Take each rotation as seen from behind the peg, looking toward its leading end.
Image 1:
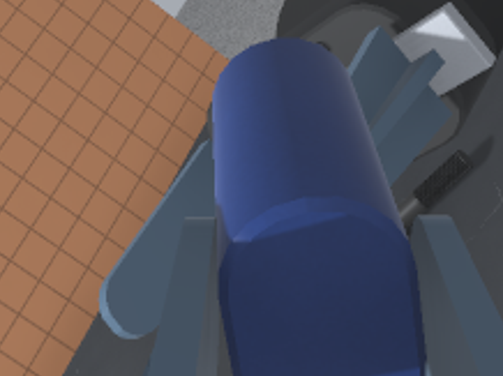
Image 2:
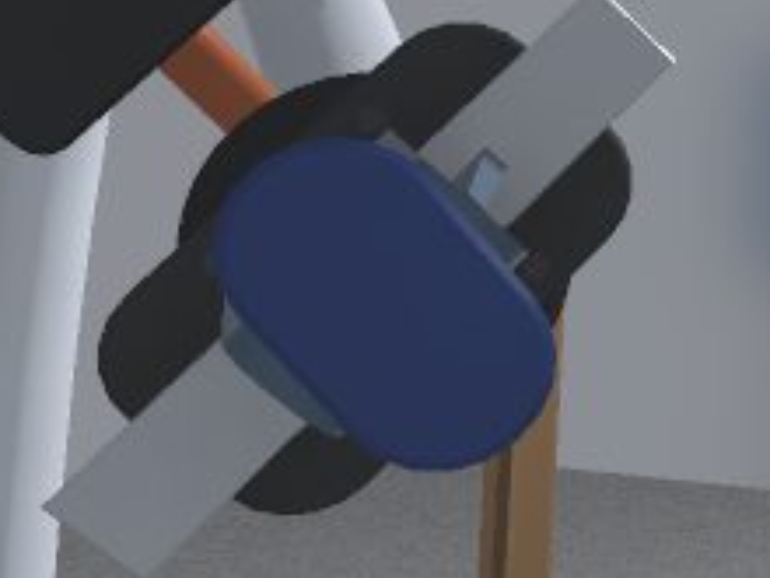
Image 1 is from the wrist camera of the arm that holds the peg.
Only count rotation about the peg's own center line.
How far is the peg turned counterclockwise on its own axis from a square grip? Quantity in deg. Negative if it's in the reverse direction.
+7

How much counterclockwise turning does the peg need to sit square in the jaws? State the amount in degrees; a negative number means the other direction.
-7
